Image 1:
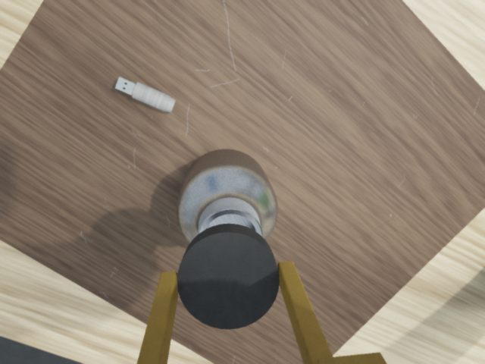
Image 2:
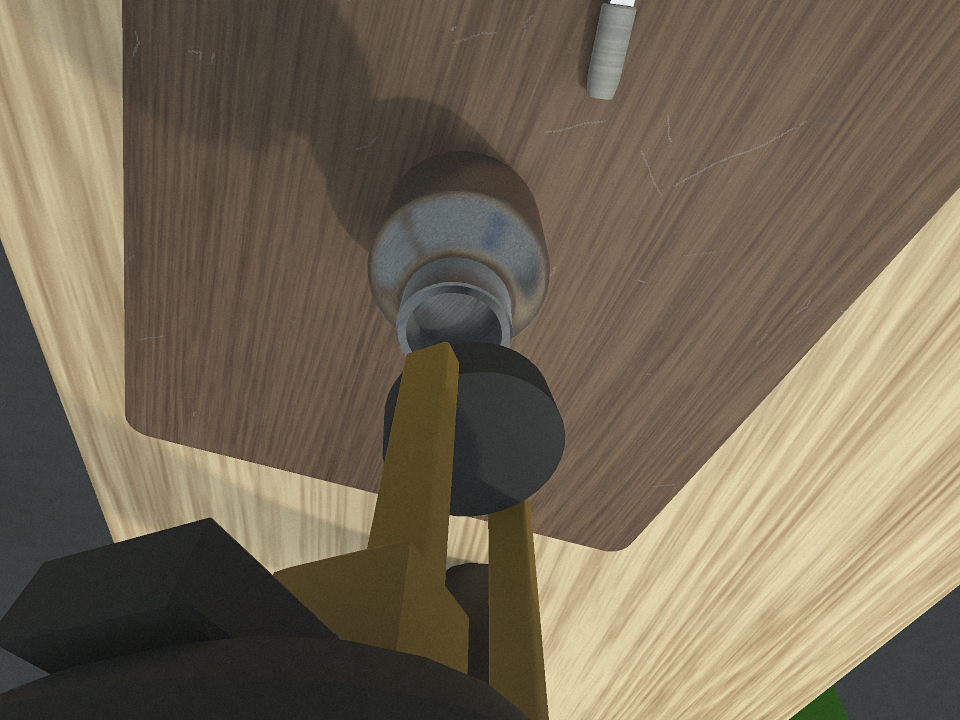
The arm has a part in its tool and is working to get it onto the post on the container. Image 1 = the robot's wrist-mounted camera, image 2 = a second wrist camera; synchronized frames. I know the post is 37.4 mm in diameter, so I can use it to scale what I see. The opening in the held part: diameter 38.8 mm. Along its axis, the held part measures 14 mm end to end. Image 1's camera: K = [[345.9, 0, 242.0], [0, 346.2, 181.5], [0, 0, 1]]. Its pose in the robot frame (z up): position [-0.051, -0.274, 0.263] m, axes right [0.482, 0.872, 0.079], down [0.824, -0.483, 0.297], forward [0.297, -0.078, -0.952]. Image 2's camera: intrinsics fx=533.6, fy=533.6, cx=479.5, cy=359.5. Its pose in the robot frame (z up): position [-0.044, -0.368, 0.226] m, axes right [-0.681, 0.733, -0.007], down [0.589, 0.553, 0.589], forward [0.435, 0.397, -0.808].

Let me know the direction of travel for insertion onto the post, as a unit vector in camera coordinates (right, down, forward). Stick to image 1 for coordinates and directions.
[-0.08, -0.30, 0.95]
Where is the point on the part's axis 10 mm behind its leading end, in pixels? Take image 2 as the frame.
[473, 440]
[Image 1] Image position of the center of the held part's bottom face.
[228, 268]
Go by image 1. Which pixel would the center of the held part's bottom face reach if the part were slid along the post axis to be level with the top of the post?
[225, 227]
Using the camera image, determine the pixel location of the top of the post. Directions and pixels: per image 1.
[230, 239]
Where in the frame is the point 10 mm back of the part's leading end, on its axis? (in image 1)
[228, 278]
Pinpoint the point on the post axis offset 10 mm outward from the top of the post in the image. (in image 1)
[231, 247]
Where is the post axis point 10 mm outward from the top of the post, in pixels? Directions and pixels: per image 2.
[452, 353]
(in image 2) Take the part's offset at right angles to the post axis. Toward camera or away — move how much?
5 mm away from the camera.
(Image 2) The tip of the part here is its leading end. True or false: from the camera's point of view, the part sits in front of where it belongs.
True
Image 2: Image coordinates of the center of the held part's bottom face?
[469, 414]
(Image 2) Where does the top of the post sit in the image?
[453, 335]
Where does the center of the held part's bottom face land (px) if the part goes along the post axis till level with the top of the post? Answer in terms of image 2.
[472, 322]
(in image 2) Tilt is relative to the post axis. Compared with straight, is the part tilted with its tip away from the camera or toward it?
It's tilted with its tip away from the camera.
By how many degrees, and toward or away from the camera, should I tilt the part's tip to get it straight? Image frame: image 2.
6.2 degrees, toward the camera.
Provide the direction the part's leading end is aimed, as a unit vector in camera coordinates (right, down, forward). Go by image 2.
[-0.13, -0.50, 0.86]
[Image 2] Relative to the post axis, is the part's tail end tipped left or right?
Right
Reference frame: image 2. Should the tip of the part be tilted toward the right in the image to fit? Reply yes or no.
yes
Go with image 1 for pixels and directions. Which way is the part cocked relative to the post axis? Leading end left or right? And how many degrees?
Right, 2.4°
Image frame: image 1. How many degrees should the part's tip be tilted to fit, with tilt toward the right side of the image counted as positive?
-2.4°
